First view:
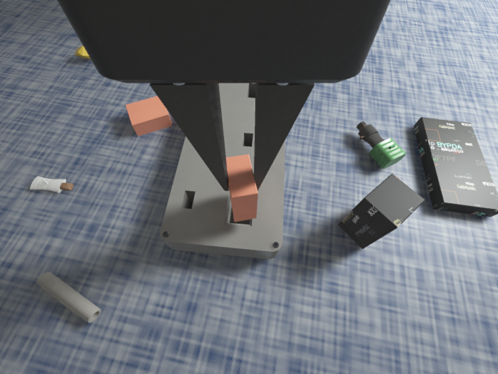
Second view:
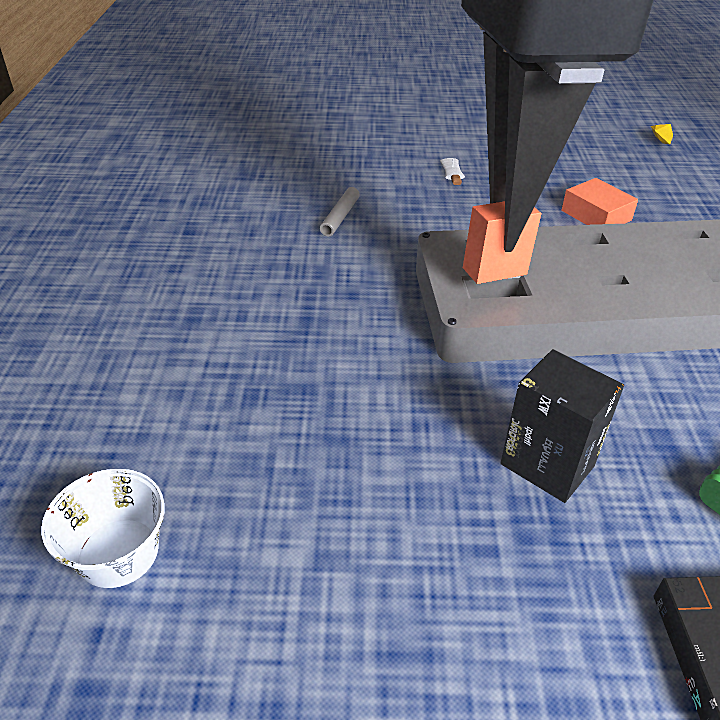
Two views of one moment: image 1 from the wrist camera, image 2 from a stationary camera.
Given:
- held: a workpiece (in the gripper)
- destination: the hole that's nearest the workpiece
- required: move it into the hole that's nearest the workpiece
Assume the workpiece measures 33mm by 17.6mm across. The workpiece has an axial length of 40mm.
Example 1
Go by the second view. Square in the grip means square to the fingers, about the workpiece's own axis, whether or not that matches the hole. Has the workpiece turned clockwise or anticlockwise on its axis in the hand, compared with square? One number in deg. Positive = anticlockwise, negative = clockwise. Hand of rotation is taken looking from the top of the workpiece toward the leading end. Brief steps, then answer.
Across its leading end, its midline runs from [469, 276] to [519, 267]
Square in the fingers, that would run from [467, 273] to [521, 269]
So it's rolled about 10° anticlockwise
Answer: 10
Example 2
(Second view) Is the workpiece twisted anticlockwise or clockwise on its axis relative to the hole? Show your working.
Across its leading end, its midline runs from [469, 276] to [519, 267]
Matched to the hole, that would run from [466, 272] to [522, 271]
So it's rolled about 16° anticlockwise
Answer: Anticlockwise
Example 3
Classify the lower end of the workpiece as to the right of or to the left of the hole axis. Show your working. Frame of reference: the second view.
Leading end at [494, 271], hole at [496, 285]
Gap along the axis ≈ 11.4 mm
Pushed straight in, it lands at [491, 287]
Its miss has a component of 3.9 px to the left
Scale that way ≈ 1.71 px/mm
Offset = 3.9 / 1.71 = 2.3 mm
Answer: Left
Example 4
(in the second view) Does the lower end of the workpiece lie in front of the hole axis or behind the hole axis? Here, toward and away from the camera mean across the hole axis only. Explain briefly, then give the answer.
The second view: leading end at [494, 271], hole at [496, 285]
The first view: leading end at [241, 202], hole at [240, 204]
Let g be the gap along the axis, d the offset away from the second view's camera, and s the offset to the right in the second view
s ≈ -2.3 mm
In the second view it looks 7.9 mm out along the axis: 0.82 g + 0.58 d = 7.9
In the first view it looks 1.2 mm across the axis (right is positive): -0.9 d + 0.43 s = 1.2
Solving: g = 11.4 mm, d = -2.4 mm
Answer: In front
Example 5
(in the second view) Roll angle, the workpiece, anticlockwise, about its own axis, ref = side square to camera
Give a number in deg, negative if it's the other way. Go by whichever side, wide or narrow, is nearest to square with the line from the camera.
35
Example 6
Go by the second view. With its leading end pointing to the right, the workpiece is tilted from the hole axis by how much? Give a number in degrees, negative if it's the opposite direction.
-1
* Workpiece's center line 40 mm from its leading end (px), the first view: [240, 174]
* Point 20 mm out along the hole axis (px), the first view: [240, 193]
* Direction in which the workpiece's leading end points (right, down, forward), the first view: [0.00, 0.51, 0.86]
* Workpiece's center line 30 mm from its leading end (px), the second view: [503, 225]
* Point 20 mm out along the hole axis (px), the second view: [501, 257]
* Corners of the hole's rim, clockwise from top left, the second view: [464, 277], [520, 275], [528, 293], [471, 296]
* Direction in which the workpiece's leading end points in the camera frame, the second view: [-0.04, 0.76, 0.65]
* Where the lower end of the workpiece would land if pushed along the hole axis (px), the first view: [241, 207]
